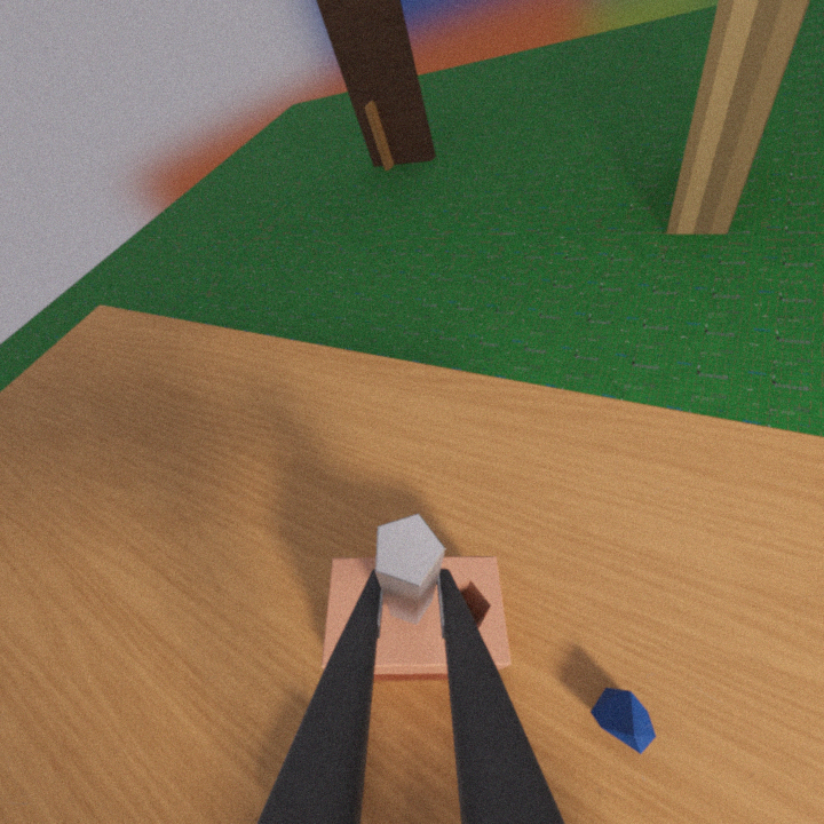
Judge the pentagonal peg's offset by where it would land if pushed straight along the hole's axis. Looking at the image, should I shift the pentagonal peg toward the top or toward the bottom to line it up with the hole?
Shift it toward the bottom of the image.
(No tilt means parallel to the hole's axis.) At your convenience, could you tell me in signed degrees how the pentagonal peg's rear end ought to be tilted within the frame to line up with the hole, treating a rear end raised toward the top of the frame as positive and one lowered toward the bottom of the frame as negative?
+3°
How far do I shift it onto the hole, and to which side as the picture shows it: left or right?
26 mm to the right
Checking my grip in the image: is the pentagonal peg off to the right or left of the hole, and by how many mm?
Left, 26 mm
